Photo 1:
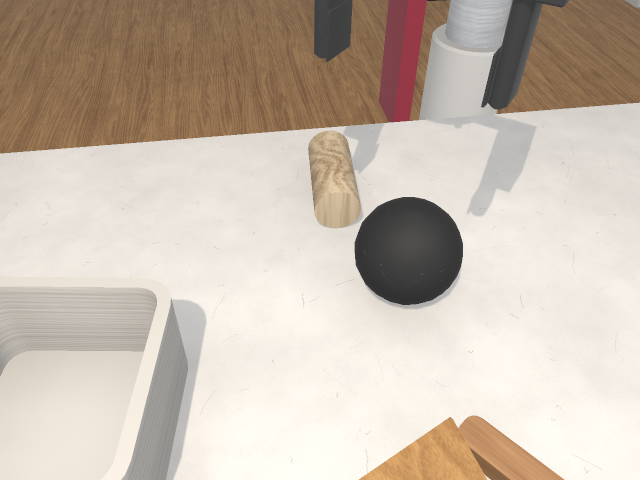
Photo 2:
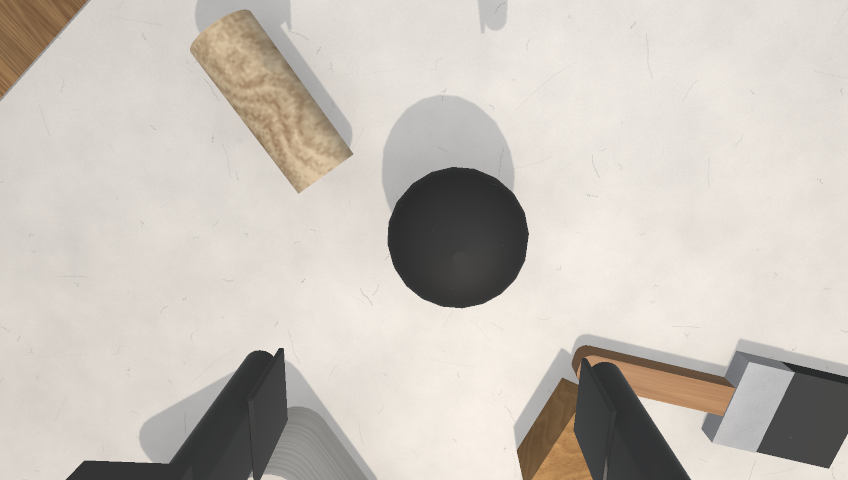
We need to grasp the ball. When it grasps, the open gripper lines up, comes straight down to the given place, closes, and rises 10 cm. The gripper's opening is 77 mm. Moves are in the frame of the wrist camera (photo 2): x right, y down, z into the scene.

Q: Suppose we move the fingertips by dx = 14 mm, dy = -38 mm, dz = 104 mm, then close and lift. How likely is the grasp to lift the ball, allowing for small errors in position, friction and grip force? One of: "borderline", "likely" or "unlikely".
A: likely

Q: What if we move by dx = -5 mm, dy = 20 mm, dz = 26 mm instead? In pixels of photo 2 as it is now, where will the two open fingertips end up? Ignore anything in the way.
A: [291, 424] and [537, 433]

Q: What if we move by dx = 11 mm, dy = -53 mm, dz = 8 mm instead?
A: [331, 188] and [607, 195]

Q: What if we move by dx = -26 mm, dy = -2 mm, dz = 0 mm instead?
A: [188, 376] and [478, 386]

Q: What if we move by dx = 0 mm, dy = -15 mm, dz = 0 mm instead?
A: [286, 327] and [577, 336]

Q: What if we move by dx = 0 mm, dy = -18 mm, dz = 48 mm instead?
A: [321, 297] and [537, 303]

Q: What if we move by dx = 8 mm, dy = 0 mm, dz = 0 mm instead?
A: [316, 384] and [607, 394]

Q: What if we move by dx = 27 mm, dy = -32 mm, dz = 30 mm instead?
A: [395, 261] and [636, 268]
